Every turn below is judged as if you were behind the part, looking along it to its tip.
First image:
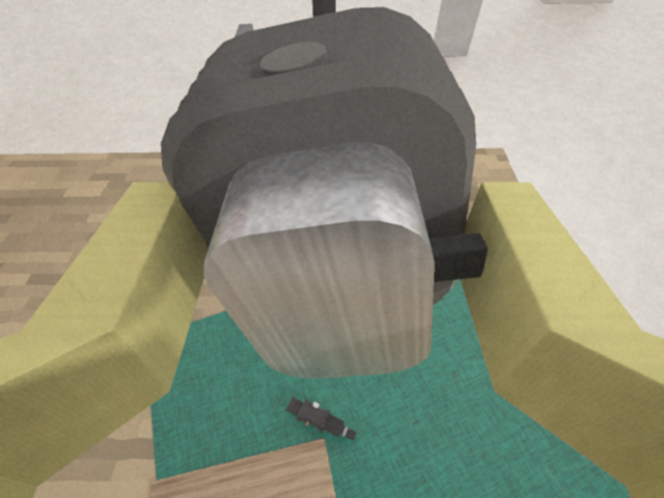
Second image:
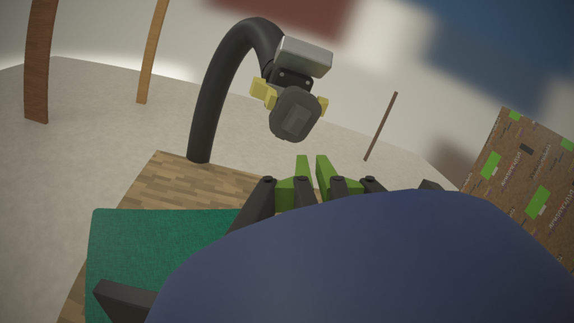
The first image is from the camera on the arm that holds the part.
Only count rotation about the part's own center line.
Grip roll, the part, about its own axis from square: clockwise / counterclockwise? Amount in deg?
Counterclockwise, 11 degrees
